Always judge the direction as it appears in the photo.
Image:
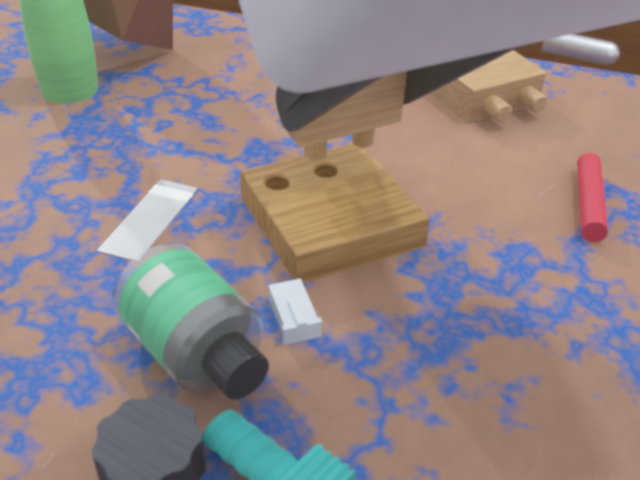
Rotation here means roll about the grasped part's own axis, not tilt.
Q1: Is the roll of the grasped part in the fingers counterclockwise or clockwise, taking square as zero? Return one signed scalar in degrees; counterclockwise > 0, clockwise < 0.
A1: 0.0
